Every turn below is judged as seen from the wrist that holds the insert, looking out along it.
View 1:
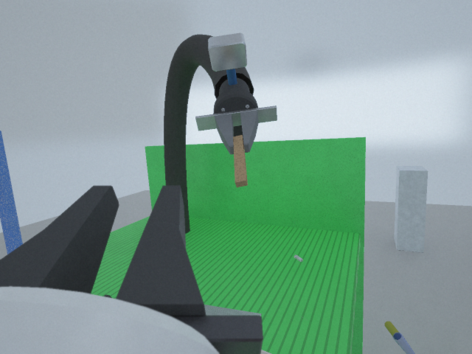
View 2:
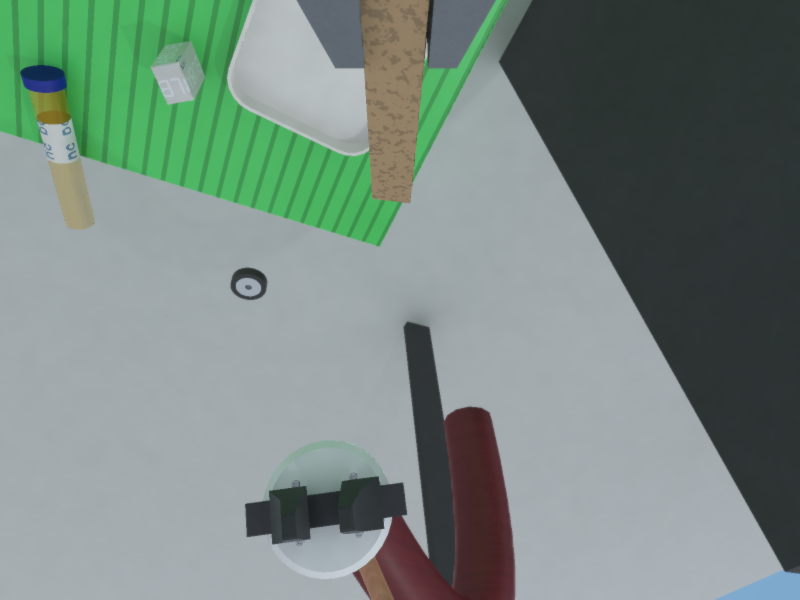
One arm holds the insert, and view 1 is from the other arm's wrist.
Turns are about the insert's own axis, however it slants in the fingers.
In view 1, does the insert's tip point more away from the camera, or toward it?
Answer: toward

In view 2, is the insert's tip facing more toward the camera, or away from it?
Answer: away

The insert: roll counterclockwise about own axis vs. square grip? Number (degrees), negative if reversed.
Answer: -7
